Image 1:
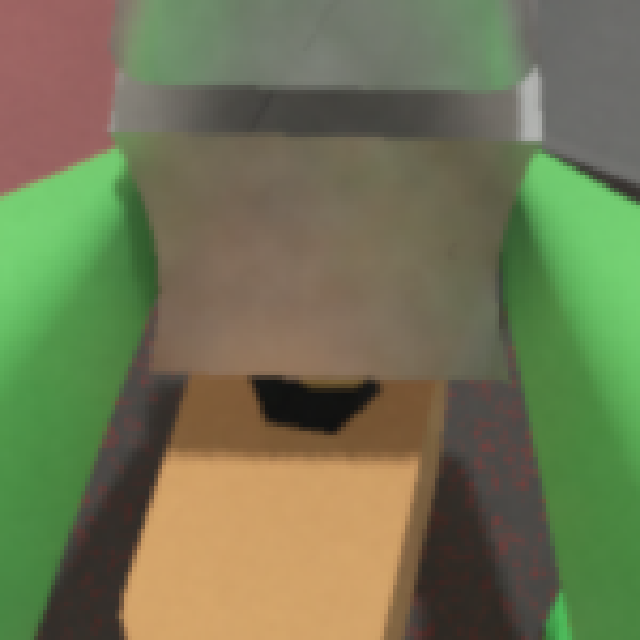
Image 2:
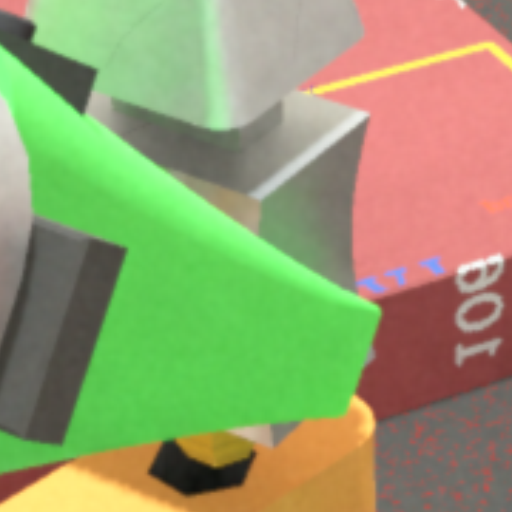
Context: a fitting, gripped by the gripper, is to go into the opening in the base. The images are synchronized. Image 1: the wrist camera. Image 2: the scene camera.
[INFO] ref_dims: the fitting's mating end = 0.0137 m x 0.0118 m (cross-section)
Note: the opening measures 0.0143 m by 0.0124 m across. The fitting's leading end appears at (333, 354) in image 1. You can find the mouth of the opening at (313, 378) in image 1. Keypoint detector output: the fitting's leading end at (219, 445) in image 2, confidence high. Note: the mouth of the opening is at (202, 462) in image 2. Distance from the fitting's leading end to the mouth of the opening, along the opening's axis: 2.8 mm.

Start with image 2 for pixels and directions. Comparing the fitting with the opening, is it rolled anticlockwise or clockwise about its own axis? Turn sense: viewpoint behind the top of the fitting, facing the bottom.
anticlockwise

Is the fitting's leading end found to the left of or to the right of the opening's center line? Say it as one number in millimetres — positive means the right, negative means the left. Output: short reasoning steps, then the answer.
Bottom at (219, 445), opening at (202, 462)
Gap along the axis ≈ 2.8 mm
Pushed straight in, it lands at (220, 463)
Its miss has a component of 18.2 px to the right
Scale that way ≈ 8.0 px/mm
Offset = 18.2 / 8.0 = 2.3 mm
=> 2.3

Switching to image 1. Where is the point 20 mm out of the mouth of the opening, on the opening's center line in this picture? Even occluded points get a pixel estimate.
(310, 263)

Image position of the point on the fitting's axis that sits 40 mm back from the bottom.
(330, 90)

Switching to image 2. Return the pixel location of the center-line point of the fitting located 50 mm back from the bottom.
(196, 94)

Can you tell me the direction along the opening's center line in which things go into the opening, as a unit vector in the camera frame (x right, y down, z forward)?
[-0.03, 0.77, 0.63]

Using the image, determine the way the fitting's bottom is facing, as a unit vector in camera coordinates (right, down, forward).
[-0.03, 0.77, 0.63]

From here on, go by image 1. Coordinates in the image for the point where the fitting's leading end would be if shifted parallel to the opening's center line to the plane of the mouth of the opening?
(333, 369)
